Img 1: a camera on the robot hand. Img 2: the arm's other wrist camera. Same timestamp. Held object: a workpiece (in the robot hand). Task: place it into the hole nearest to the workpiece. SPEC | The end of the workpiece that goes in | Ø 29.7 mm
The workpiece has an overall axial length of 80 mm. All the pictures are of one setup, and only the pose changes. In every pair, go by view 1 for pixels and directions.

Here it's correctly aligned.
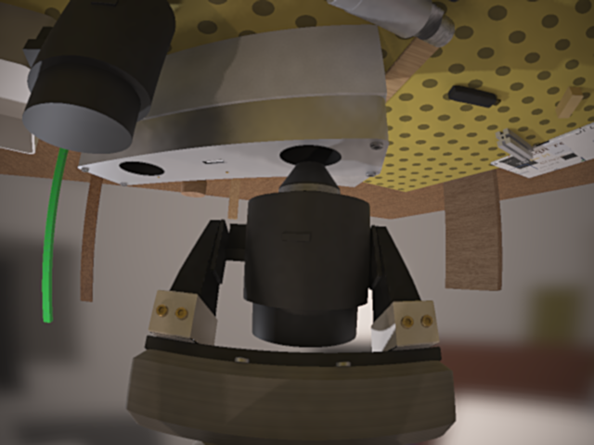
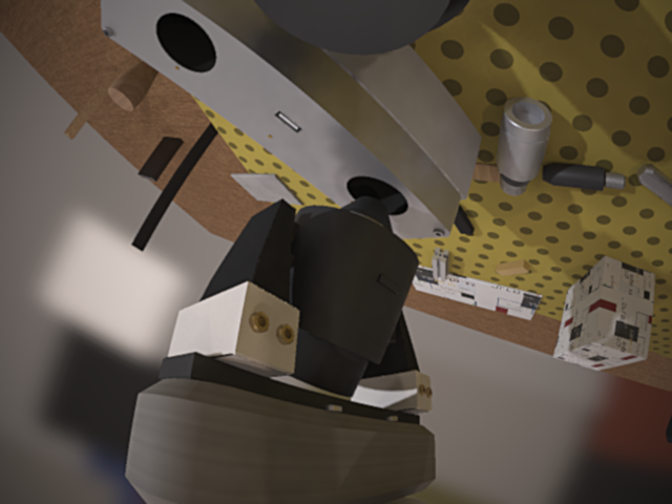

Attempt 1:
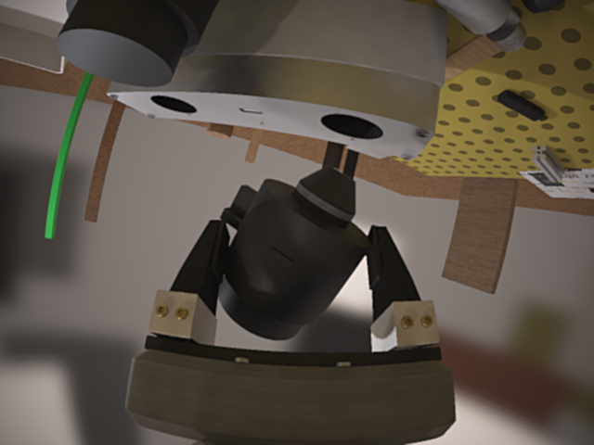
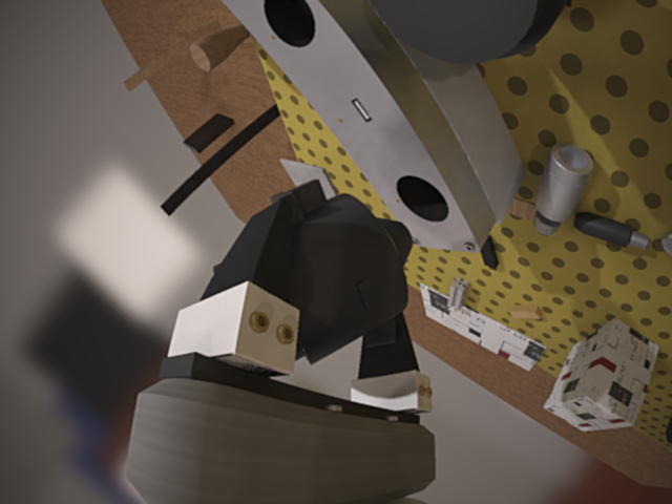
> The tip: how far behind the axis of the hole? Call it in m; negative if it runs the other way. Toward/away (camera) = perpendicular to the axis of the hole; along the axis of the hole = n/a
-0.005

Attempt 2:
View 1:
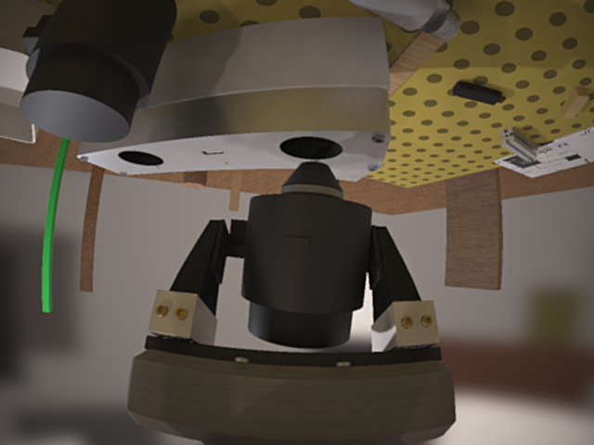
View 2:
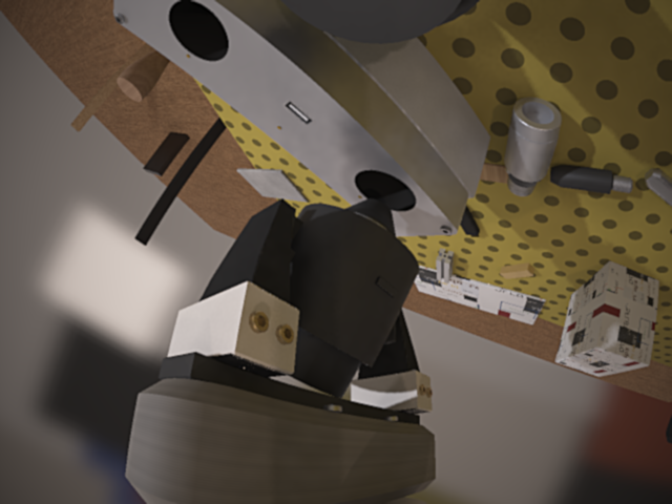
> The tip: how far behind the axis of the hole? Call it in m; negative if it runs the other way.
0.002

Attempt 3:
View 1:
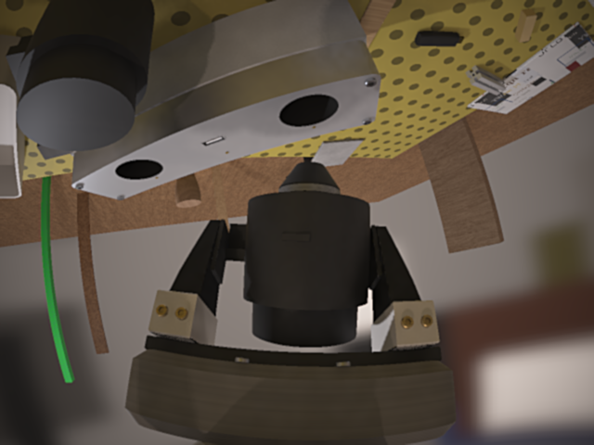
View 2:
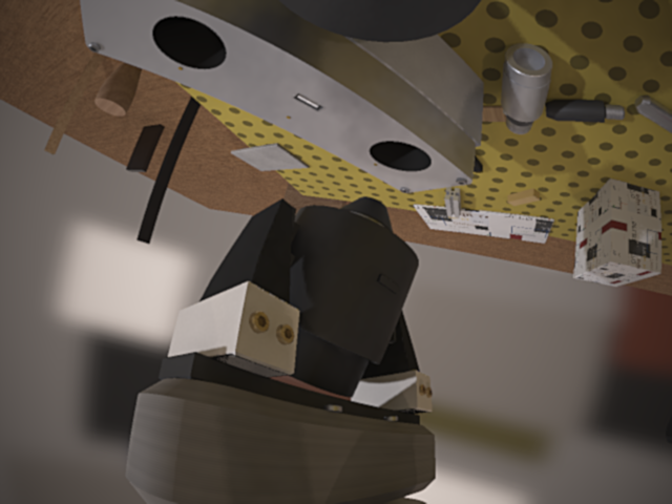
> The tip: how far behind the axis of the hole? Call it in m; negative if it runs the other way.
0.005

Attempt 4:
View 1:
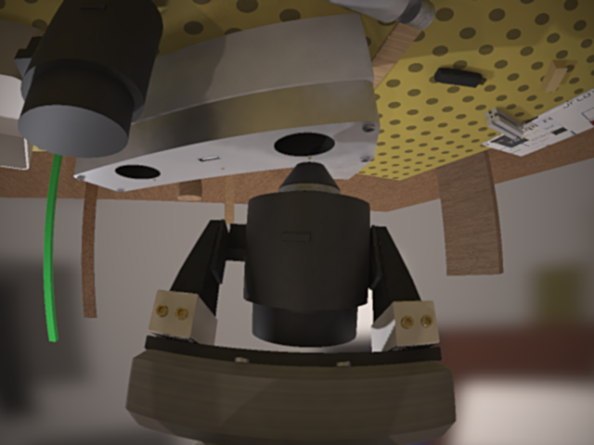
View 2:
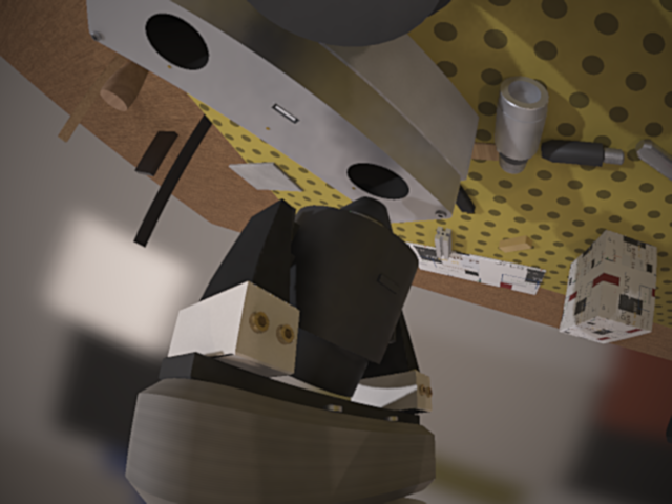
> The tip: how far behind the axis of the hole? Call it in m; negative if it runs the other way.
0.000

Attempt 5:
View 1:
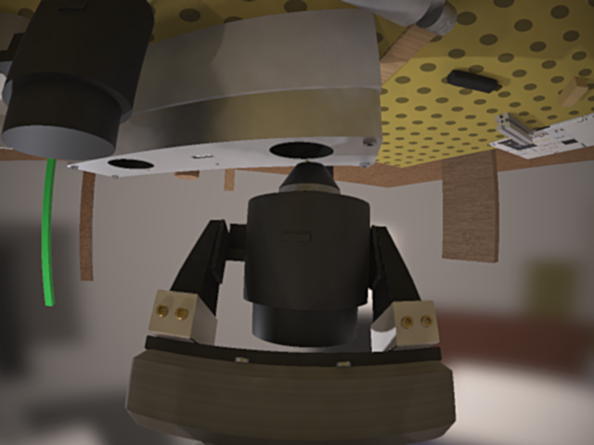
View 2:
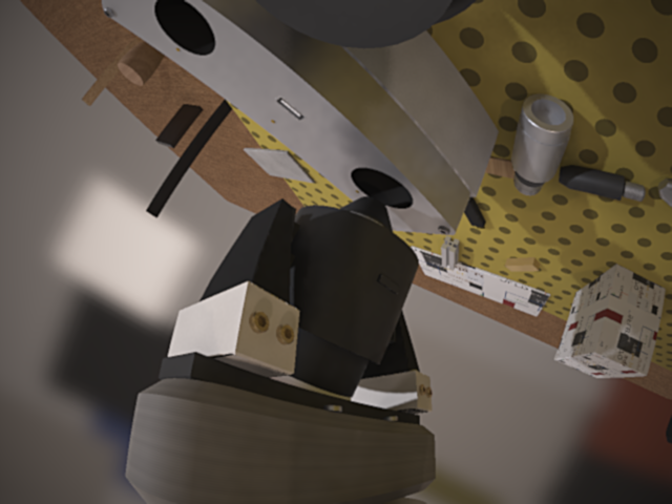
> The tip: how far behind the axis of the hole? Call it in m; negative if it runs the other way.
0.005
